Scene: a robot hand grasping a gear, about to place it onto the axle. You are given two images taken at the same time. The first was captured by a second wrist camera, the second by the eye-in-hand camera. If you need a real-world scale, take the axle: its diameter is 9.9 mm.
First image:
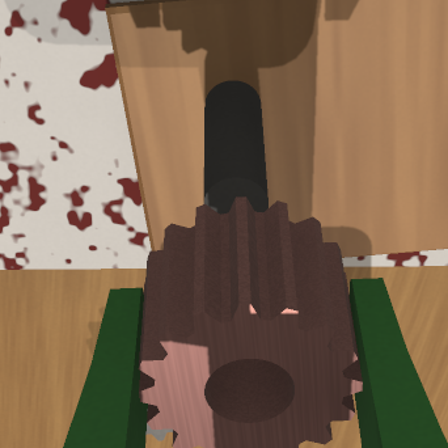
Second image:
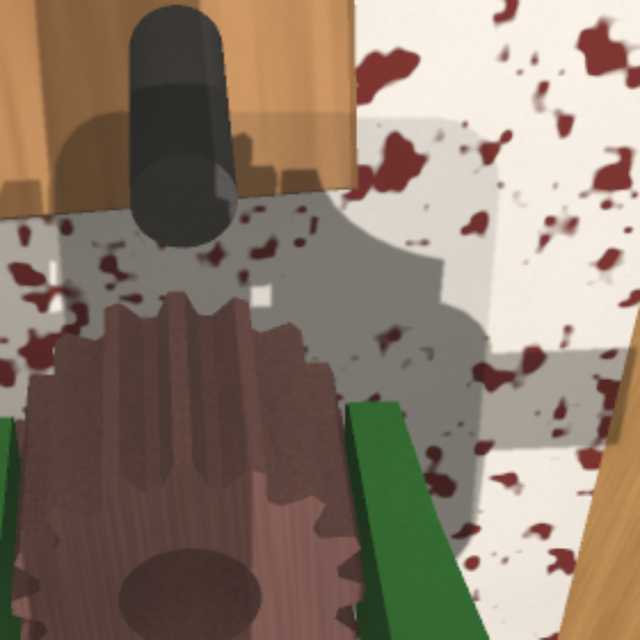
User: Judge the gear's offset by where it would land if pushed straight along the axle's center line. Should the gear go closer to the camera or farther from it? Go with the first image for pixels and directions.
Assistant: Farther

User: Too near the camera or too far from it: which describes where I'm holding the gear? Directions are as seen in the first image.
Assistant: Too near the camera.

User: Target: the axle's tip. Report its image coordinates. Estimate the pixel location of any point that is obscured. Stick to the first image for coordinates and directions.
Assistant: (236, 205)

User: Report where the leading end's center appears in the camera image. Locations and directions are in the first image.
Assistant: (245, 281)

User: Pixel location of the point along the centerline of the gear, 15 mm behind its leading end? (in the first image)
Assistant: (248, 360)

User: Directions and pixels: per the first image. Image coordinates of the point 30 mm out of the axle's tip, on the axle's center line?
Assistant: (240, 336)

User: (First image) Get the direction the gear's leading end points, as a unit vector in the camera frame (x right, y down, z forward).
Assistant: [-0.03, -0.67, 0.74]

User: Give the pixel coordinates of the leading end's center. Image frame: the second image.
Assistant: (182, 423)

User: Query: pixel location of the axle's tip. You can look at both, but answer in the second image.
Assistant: (183, 202)

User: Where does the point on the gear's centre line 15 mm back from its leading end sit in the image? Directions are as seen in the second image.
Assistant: (187, 549)

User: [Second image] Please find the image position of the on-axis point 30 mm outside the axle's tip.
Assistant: (194, 407)

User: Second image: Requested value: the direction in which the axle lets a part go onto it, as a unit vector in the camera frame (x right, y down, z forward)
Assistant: [-0.03, -0.67, 0.74]

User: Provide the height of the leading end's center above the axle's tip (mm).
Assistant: 25.3

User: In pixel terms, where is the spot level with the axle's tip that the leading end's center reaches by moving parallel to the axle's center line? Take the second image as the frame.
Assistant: (175, 252)

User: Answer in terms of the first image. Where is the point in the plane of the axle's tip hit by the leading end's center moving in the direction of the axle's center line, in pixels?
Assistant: (241, 174)
